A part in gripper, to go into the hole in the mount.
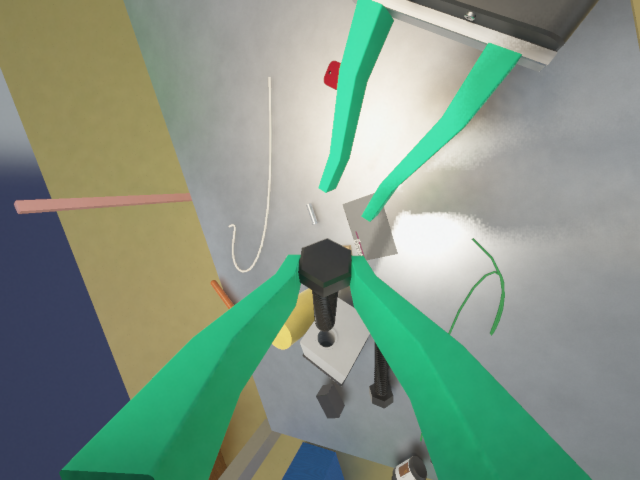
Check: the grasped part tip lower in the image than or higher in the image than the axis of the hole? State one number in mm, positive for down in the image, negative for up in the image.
0.0
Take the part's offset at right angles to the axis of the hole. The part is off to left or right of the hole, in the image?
Left
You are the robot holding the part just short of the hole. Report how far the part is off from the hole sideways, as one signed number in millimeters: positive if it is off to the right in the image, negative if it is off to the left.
-2.1 mm
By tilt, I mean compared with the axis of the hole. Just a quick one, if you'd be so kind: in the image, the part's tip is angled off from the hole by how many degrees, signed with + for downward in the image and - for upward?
+1.9°
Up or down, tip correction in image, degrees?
Up 1.9°
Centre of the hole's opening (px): [326, 337]
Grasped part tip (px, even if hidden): [324, 321]
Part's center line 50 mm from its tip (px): [325, 300]
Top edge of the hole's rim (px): [326, 328]
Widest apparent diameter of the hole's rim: 19 px
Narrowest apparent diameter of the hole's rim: 18 px
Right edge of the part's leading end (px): [334, 321]
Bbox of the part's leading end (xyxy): [315, 312, 334, 331]
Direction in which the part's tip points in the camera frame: [0.03, 0.61, 0.79]
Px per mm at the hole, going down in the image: 0.9
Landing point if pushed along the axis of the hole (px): [324, 337]
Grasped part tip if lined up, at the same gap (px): [326, 321]
